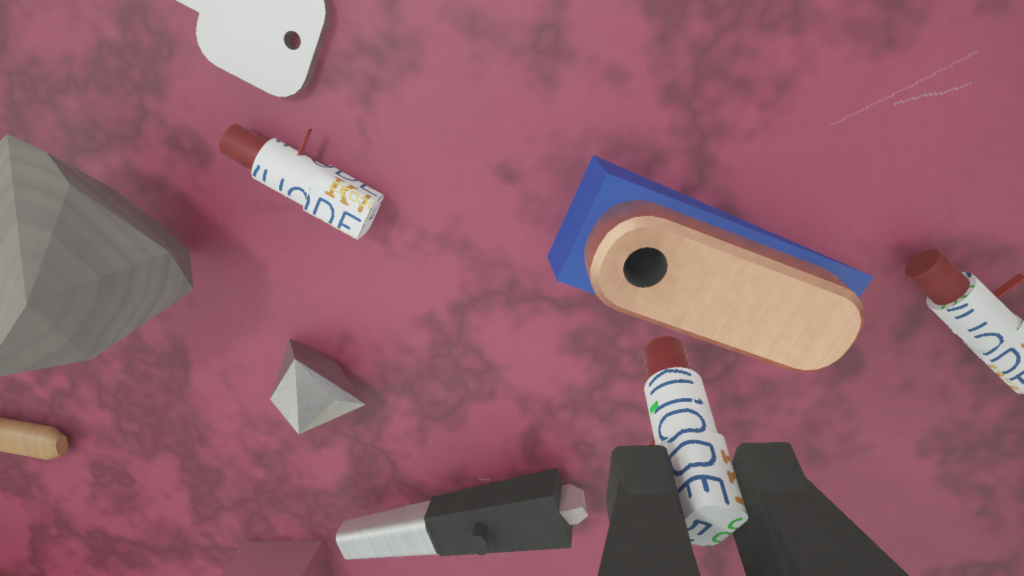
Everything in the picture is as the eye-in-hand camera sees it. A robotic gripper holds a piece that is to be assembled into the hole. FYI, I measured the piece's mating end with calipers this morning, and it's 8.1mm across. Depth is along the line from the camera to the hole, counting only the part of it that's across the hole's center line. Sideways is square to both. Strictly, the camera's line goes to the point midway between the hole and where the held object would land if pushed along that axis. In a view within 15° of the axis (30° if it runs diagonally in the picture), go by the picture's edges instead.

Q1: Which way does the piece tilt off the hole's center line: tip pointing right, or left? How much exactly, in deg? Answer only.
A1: 7° right
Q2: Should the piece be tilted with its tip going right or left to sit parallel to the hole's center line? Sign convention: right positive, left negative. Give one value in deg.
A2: -7
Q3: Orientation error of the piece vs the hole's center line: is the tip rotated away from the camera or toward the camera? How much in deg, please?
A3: 13° toward
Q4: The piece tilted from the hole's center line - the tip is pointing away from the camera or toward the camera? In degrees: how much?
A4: 13° toward
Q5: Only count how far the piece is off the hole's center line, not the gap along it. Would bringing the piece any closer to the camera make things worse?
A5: No
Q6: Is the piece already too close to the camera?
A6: No
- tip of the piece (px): (663, 349)
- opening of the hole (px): (645, 267)
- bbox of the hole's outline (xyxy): [623, 247, 667, 287]
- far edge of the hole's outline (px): (653, 285)
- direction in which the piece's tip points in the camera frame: [-0.01, -0.66, 0.75]
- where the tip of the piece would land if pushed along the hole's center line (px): (651, 322)
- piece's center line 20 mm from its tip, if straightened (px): (691, 412)
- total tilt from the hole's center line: 15°
